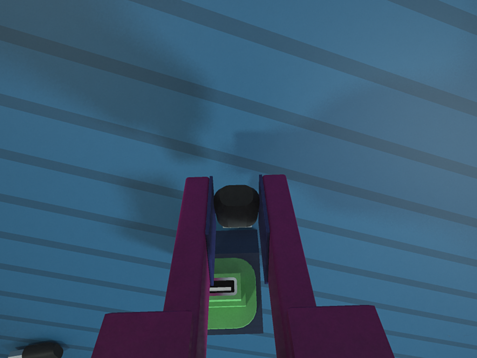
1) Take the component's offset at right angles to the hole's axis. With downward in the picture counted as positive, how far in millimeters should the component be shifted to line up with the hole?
+25.0 mm
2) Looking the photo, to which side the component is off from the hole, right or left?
Right
